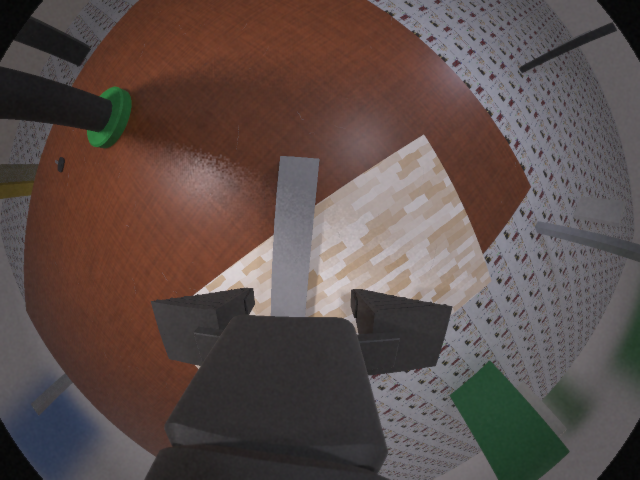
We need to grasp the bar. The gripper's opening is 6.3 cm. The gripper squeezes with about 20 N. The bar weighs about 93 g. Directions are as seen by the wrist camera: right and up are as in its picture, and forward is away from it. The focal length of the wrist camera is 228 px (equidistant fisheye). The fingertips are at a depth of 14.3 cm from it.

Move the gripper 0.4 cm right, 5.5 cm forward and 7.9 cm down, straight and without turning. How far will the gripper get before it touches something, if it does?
All the way

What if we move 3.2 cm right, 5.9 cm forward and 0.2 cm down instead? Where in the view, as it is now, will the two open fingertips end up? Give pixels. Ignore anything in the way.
(307, 283) and (376, 282)

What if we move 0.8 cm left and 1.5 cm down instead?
(243, 317) and (337, 319)

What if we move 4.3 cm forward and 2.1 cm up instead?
(268, 258) and (344, 259)

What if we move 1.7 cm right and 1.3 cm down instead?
(279, 315) and (374, 315)

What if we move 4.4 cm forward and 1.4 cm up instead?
(268, 267) and (343, 268)
